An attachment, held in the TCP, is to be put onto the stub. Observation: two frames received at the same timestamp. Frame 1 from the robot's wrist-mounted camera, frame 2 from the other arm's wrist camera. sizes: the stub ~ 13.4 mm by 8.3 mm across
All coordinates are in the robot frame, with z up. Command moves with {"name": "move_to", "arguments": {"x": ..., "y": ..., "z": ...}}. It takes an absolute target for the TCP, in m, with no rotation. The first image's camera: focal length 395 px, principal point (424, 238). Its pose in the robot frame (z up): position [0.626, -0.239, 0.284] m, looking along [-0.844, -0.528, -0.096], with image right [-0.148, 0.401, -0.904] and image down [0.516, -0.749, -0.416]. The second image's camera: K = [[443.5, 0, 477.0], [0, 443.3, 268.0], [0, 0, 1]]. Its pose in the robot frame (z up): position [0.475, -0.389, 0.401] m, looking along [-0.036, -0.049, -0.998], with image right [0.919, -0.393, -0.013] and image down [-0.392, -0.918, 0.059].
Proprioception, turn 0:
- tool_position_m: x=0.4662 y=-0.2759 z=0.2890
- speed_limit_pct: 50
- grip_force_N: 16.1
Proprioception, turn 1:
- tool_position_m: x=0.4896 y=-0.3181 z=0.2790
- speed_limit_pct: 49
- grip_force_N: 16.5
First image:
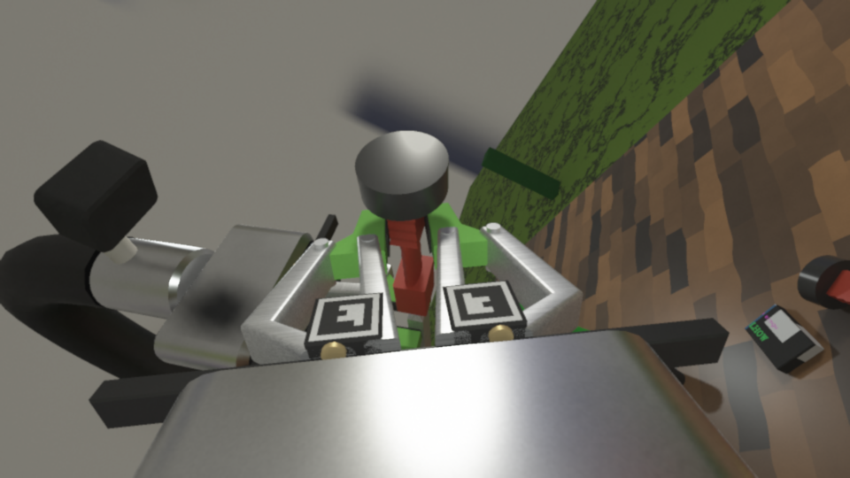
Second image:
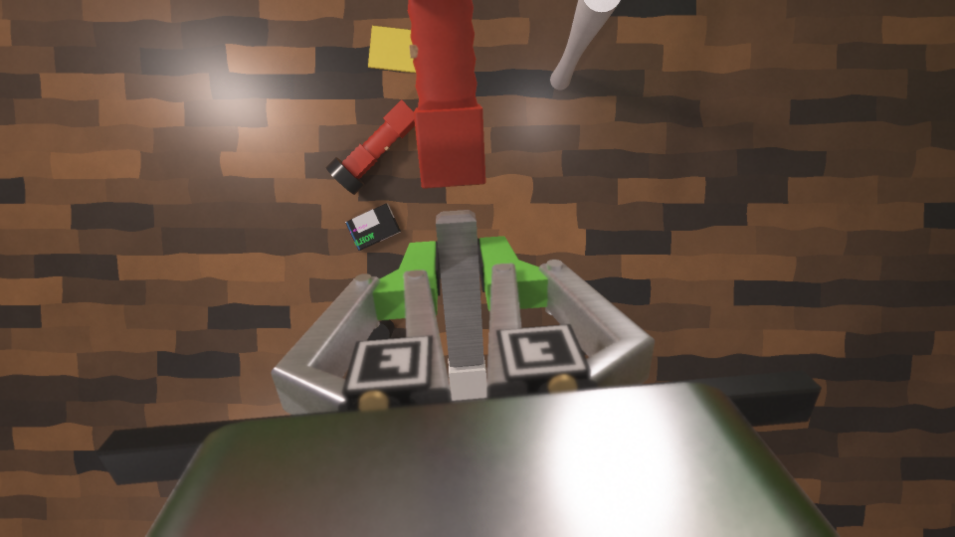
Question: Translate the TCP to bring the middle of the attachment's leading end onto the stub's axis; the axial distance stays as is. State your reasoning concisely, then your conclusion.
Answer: Now at x=0.4896 y=-0.3181 z=0.2790
Move by x=-0.0002 y=0.0001 z=0.0000
x: 0.4896 - 0.0002 = 0.4894
y: -0.3181 + 0.0001 = -0.3180
z: 0.2790 + 0.0000 = 0.2790
So: {"name": "move_to", "arguments": {"x": 0.4894, "y": -0.3180, "z": 0.2790}}
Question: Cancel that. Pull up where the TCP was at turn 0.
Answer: x=0.4662 y=-0.2759 z=0.2890
